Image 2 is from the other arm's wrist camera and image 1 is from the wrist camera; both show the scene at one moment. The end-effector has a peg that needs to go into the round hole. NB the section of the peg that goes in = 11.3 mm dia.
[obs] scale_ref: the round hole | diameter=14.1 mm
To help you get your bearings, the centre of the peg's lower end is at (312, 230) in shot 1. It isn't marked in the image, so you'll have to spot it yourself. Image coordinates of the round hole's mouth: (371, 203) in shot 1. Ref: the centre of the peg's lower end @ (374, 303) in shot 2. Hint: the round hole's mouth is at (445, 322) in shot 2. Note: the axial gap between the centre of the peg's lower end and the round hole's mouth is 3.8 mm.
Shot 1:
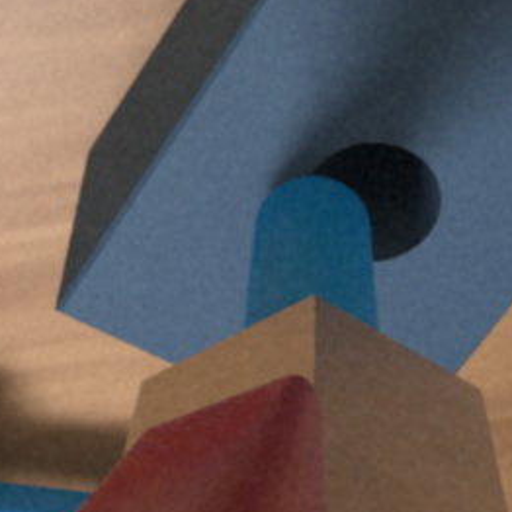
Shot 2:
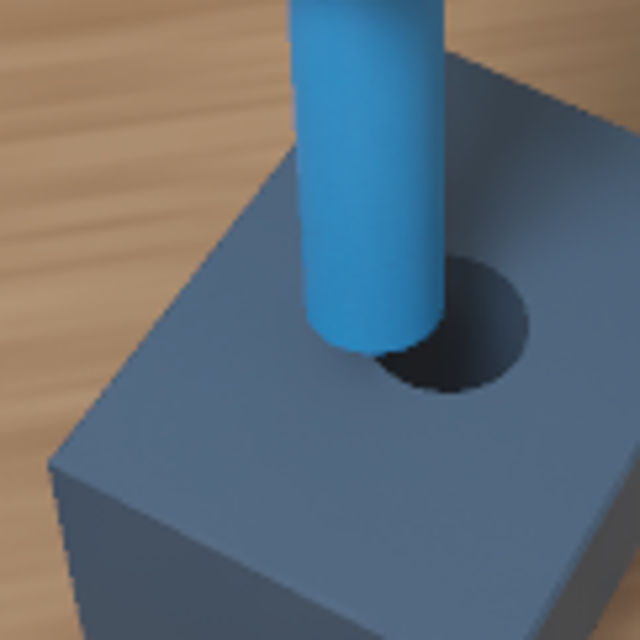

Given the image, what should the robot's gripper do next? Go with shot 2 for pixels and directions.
Tilt the peg's tail end 3.3° right and 10.3° towards the camera, pivoting on its leading end. Move the peg 6 mm right and 1 mm away from the camera. Then slide it straight in.
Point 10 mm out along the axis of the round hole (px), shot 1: (378, 261)
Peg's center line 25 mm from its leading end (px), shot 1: (310, 351)
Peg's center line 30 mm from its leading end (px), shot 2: (366, 9)
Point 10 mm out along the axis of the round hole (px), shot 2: (452, 252)
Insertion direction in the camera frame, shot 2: [-0.06, 0.58, 0.82]
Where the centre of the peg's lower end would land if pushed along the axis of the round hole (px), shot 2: (373, 329)
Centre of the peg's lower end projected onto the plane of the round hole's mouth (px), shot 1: (310, 209)
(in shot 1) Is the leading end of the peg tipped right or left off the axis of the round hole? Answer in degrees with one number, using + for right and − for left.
+1.2
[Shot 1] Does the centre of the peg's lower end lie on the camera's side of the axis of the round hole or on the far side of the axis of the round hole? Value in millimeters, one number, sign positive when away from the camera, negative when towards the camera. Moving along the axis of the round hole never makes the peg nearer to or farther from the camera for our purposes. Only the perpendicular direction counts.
0
